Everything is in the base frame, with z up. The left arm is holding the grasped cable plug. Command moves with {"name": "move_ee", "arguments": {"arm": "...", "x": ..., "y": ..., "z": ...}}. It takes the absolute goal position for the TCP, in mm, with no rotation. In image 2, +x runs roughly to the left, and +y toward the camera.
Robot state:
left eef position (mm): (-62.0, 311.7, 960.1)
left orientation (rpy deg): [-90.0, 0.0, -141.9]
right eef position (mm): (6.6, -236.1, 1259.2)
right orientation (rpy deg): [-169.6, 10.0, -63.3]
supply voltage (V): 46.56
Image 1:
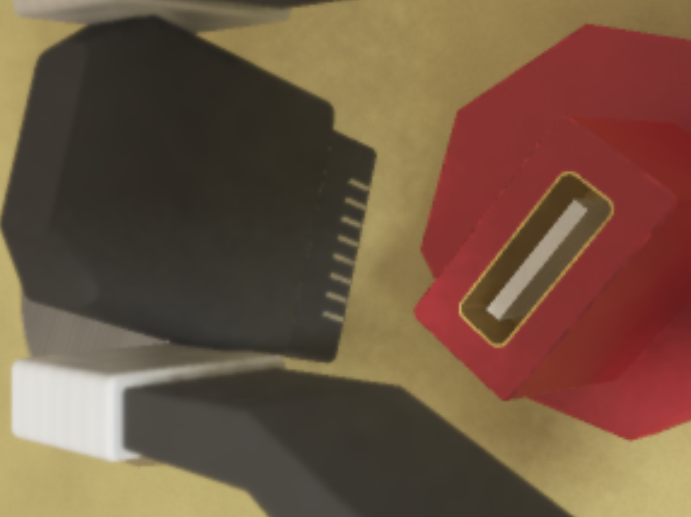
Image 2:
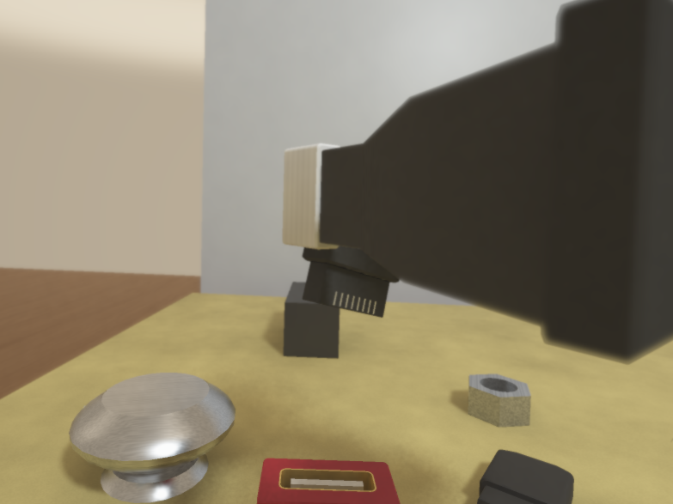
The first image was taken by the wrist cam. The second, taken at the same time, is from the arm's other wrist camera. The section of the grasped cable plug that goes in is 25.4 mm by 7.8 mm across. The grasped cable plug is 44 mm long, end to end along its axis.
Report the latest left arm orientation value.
[-90.0, 0.0, -141.9]
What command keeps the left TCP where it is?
{"name": "move_ee", "arguments": {"arm": "left", "x": -62.0, "y": 311.7, "z": 960.1}}
